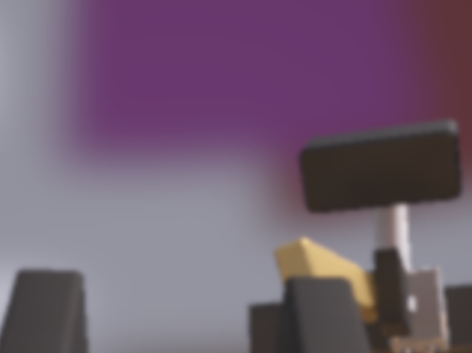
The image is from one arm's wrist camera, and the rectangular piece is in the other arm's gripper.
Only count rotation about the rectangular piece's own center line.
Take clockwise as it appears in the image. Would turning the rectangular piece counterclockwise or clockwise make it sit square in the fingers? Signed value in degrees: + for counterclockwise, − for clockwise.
-12

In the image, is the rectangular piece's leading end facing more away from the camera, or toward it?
Toward

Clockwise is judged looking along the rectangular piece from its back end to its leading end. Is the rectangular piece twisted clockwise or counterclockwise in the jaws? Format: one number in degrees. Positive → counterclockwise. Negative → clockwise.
-12
